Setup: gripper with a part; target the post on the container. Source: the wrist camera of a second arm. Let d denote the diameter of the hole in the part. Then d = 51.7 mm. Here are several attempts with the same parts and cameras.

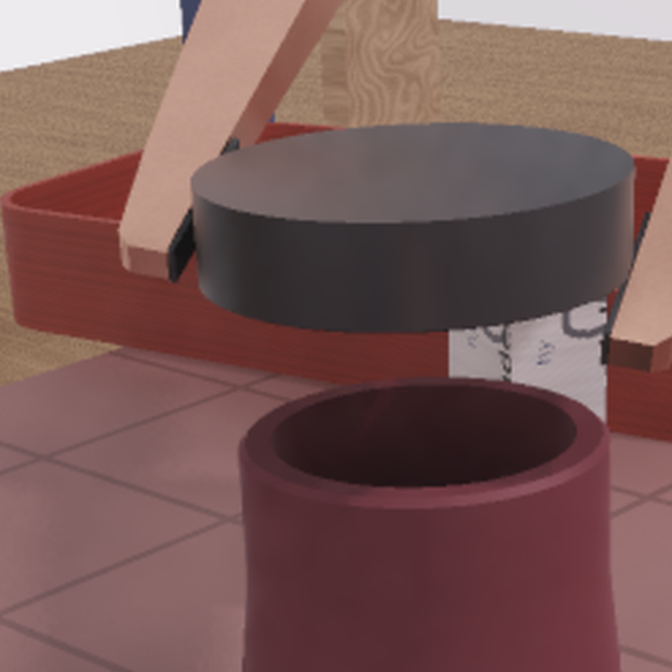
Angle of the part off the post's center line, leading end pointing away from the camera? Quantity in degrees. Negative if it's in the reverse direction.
0.0
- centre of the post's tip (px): (423, 432)
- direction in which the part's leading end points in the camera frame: [0.04, 0.90, 0.43]

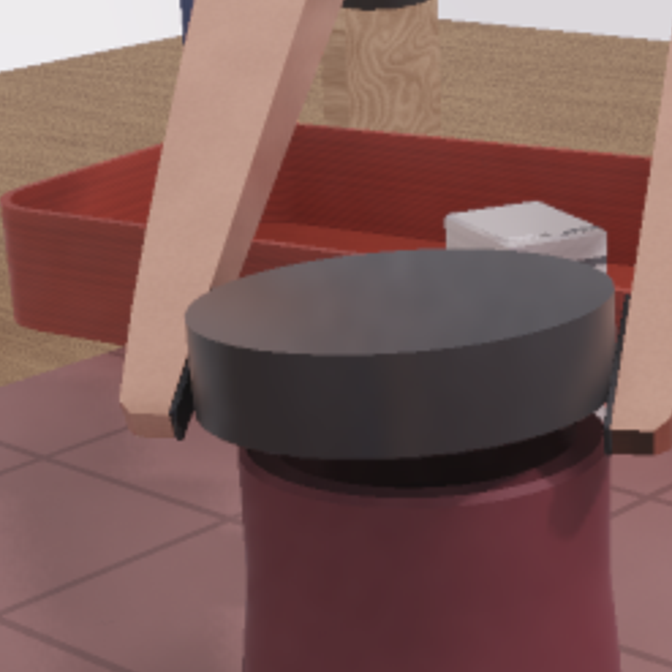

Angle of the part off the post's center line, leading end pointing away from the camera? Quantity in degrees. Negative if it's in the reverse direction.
-2.3
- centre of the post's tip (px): (423, 432)
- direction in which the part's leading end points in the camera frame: [0.07, 0.92, 0.40]

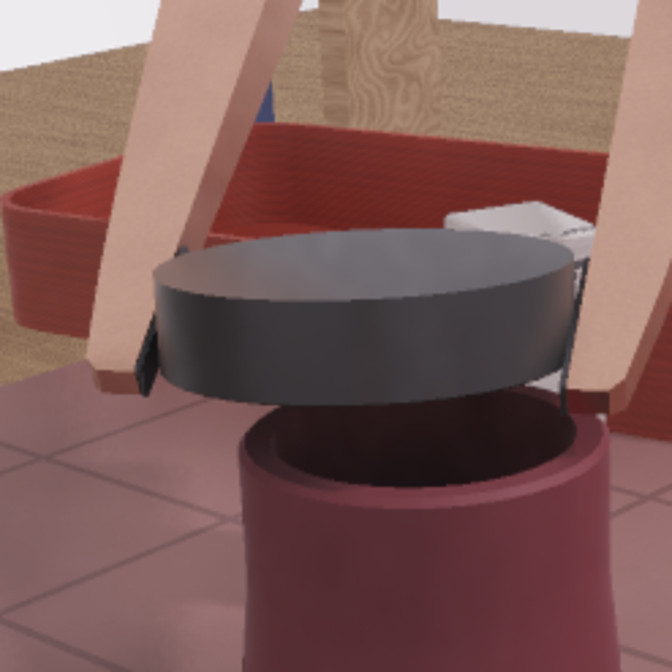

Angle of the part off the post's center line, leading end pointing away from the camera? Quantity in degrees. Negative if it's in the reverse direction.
-5.5
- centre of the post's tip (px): (423, 432)
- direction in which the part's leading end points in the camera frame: [0.04, 0.94, 0.35]

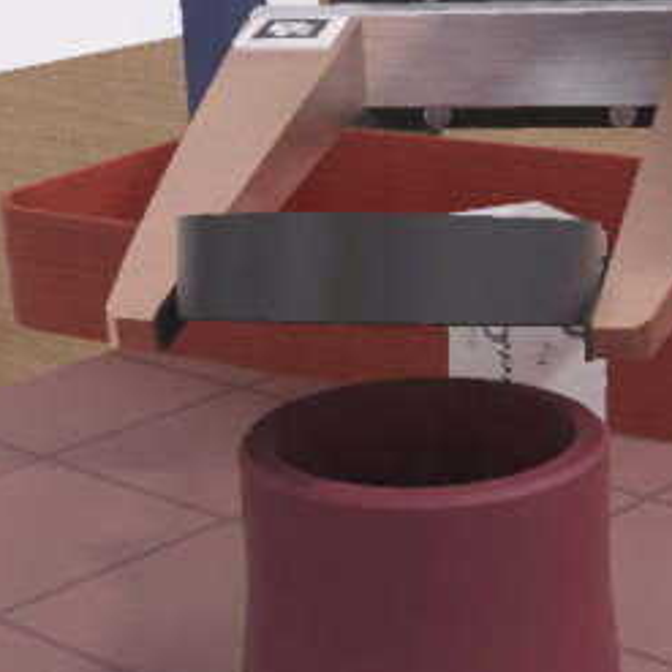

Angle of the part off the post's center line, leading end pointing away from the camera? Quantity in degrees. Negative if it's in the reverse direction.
-15.7
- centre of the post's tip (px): (423, 432)
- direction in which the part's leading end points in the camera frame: [-0.01, 0.98, 0.18]

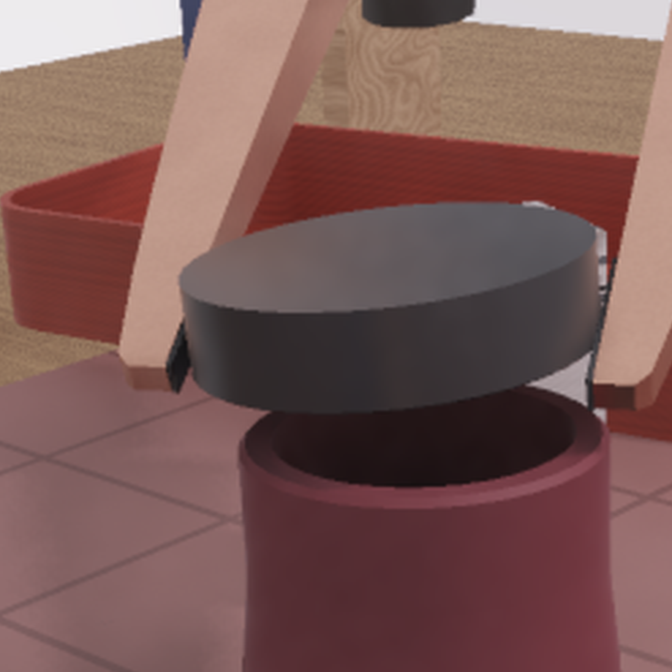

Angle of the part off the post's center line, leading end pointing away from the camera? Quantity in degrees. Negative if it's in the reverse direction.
-1.1
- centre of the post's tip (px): (423, 432)
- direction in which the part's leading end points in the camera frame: [0.11, 0.90, 0.41]

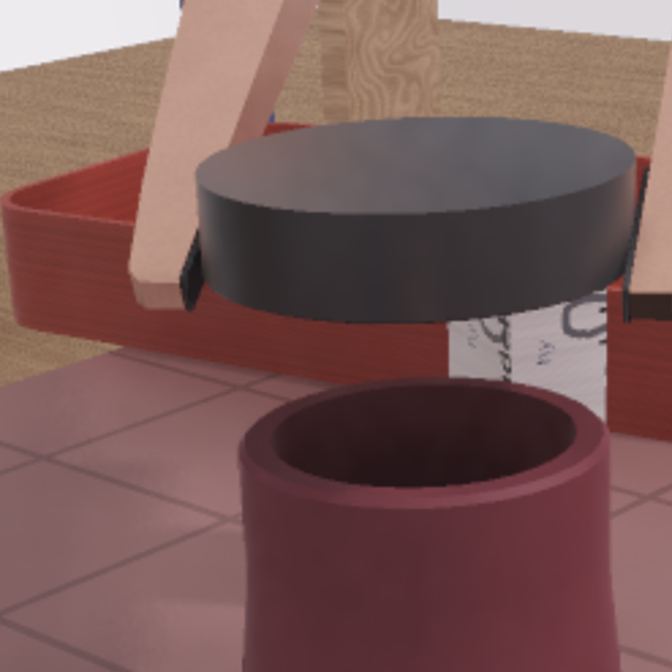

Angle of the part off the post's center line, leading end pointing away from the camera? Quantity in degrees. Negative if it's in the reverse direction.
0.0
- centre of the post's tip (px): (423, 432)
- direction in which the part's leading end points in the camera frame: [0.04, 0.90, 0.43]

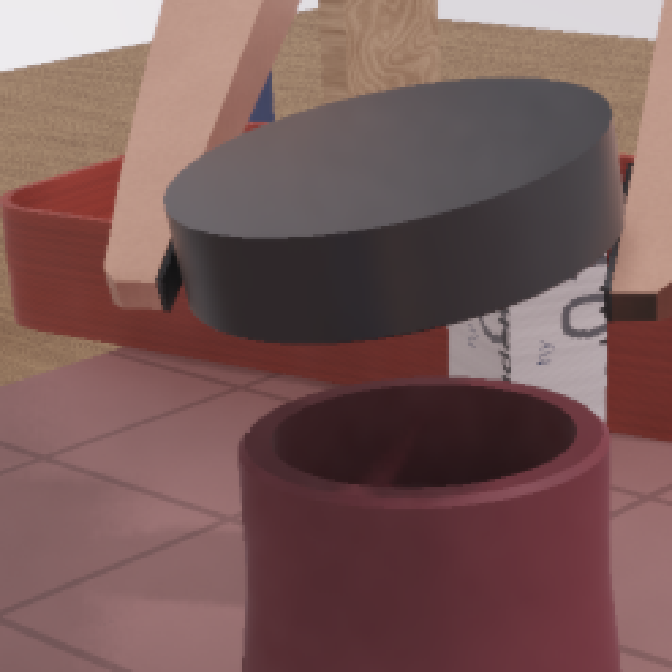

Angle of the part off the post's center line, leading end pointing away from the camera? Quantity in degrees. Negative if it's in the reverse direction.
+4.7
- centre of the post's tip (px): (423, 432)
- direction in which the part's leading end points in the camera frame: [0.19, 0.85, 0.50]

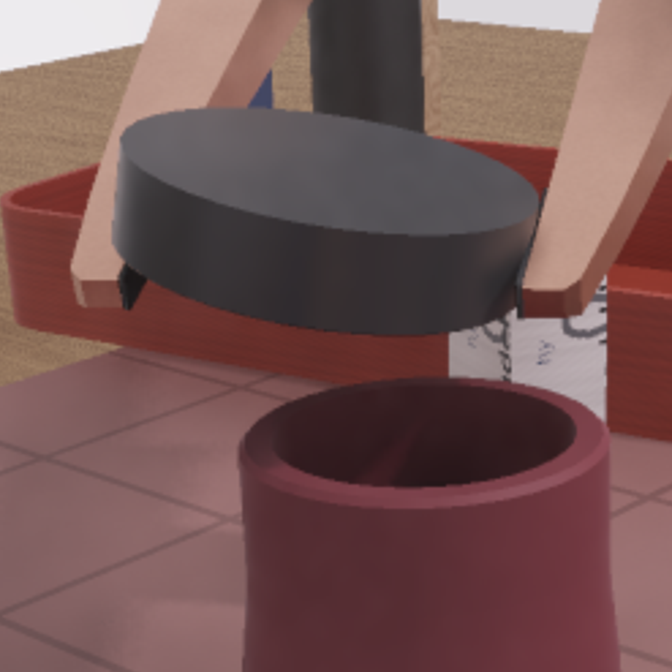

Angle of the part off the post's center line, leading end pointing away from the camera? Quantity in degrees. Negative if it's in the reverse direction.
+2.7
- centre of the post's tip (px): (423, 432)
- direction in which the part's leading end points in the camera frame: [-0.15, 0.87, 0.47]
